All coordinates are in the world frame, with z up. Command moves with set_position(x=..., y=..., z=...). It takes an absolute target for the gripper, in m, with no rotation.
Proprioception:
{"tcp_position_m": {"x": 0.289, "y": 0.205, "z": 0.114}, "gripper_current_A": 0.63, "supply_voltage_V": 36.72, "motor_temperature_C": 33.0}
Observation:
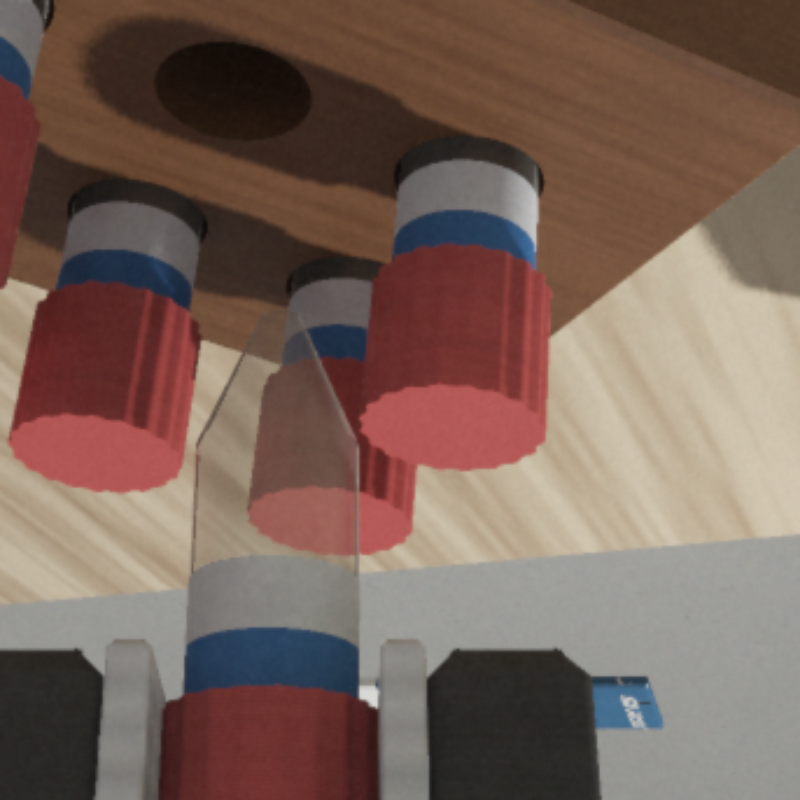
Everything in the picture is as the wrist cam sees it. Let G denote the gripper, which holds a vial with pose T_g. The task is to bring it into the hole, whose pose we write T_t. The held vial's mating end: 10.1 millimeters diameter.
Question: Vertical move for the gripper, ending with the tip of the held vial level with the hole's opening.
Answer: set_position(x=0.289, y=0.205, z=0.096)
